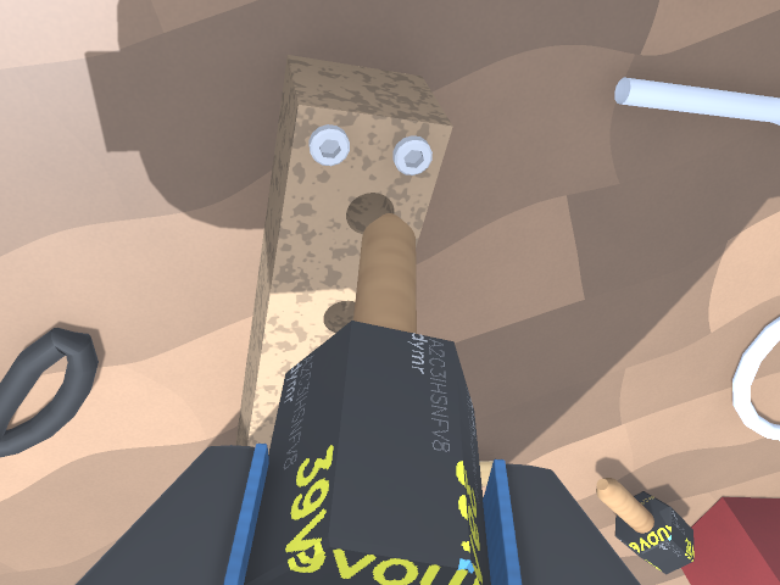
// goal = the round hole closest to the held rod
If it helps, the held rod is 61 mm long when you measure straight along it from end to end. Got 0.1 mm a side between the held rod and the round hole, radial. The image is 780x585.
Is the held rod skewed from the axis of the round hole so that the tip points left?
no

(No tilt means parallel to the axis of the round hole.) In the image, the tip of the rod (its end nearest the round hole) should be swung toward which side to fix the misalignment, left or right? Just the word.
left

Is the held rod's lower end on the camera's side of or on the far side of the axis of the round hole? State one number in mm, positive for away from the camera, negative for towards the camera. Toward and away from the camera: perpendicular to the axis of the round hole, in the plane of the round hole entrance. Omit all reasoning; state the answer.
-3.3

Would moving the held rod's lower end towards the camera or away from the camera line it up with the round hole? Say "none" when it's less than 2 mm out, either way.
away

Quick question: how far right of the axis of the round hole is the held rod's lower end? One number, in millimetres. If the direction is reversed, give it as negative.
2.5

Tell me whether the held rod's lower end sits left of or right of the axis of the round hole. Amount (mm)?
right, 2.5 mm

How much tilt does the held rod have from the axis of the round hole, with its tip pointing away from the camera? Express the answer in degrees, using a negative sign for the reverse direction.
4.8
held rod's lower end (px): x=389, y=223
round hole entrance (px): x=370, y=214
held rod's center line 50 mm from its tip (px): x=376, y=503
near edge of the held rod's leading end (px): x=386, y=213
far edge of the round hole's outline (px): x=376, y=233
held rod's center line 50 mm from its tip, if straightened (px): x=489, y=502
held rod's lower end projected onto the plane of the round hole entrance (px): x=378, y=193
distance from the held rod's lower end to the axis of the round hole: 4.1 mm
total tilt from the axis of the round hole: 12.8°
